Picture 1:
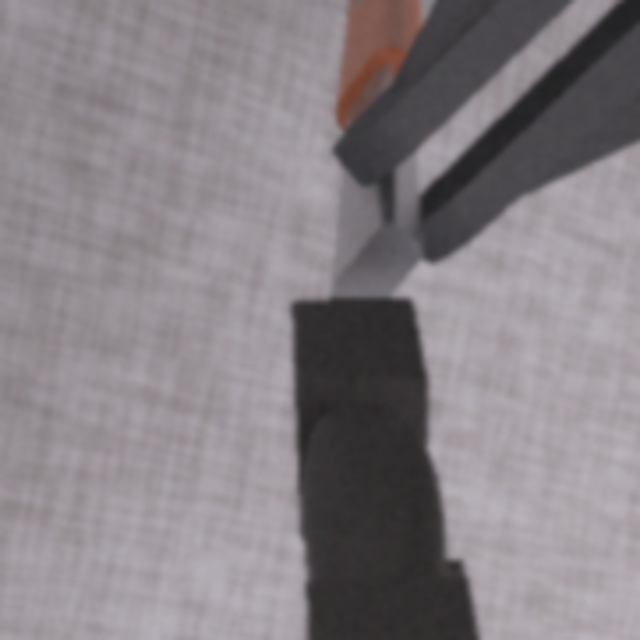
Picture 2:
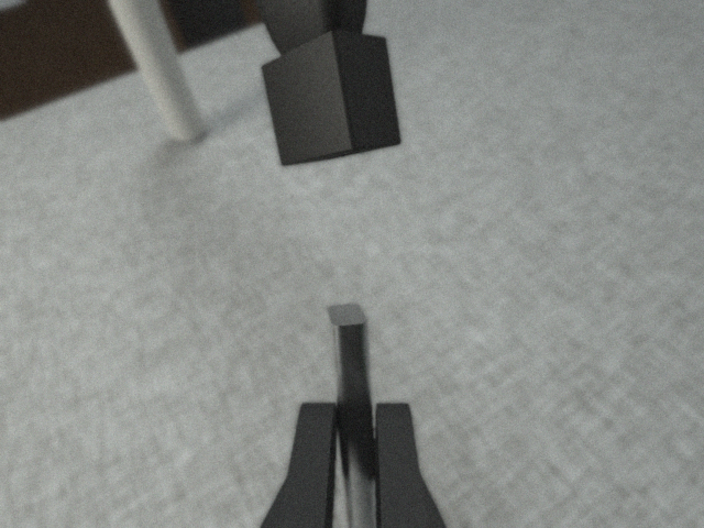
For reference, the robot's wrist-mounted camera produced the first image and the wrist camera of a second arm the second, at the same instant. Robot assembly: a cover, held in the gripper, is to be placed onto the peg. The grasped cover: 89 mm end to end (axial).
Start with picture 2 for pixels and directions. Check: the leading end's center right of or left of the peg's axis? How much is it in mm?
right, 0.5 mm
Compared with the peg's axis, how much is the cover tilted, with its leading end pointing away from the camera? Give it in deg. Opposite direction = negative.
-0.7
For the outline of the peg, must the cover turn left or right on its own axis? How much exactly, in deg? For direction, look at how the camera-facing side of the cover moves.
left, 38.6 deg
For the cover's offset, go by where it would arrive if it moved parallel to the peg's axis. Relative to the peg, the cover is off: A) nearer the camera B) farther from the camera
B
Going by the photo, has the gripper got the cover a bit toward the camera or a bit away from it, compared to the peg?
A bit away from the camera, 1.7 mm.
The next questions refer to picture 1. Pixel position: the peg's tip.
[375, 272]
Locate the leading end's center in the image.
[353, 377]
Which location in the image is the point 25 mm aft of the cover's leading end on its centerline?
[374, 572]
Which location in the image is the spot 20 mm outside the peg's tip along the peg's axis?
[373, 365]
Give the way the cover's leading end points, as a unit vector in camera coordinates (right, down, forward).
[-0.11, -0.65, 0.75]
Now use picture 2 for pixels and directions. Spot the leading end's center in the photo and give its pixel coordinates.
[340, 156]
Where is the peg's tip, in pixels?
[346, 313]
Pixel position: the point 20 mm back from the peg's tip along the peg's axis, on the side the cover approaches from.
[336, 159]
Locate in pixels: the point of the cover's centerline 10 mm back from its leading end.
[325, 73]
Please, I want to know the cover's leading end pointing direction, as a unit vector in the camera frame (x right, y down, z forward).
[0.17, 0.96, 0.21]
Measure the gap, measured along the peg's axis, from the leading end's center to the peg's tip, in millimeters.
20.4 mm
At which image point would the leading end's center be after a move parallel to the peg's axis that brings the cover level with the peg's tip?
[349, 309]
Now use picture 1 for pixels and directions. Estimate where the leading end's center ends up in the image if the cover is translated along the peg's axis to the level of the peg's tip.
[358, 281]
